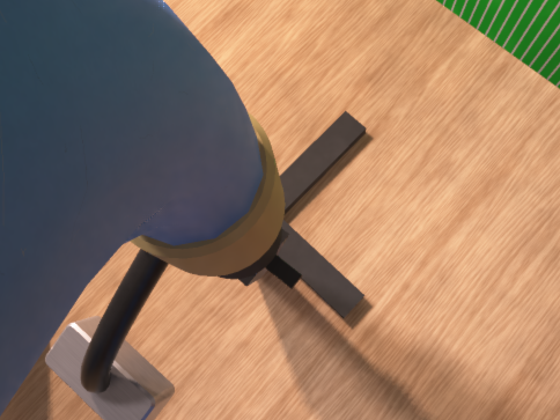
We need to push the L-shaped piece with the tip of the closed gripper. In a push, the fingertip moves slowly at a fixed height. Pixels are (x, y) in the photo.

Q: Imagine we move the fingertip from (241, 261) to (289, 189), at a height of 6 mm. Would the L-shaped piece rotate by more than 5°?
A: Yes
